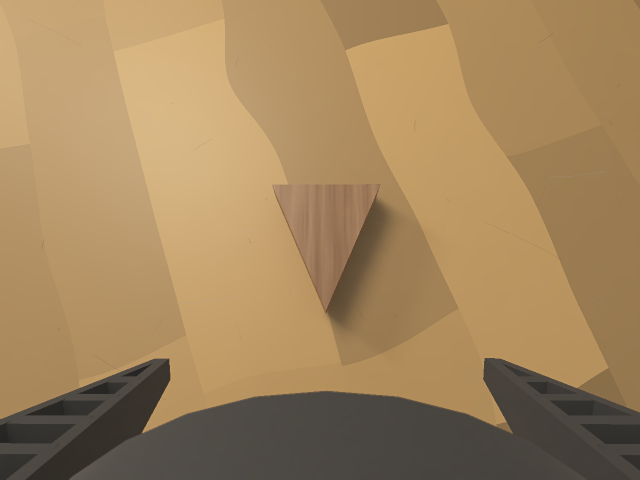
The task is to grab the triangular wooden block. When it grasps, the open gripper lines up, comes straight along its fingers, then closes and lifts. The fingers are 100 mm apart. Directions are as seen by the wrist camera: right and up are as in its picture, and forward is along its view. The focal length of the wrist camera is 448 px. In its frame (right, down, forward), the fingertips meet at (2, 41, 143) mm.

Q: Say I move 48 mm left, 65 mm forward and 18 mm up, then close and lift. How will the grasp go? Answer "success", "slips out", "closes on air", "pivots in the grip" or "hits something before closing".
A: hits something before closing

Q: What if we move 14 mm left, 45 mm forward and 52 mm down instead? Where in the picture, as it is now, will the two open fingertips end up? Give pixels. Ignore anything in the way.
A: (173, 461) and (411, 462)

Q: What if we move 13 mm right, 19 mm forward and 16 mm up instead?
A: (223, 310) and (501, 310)
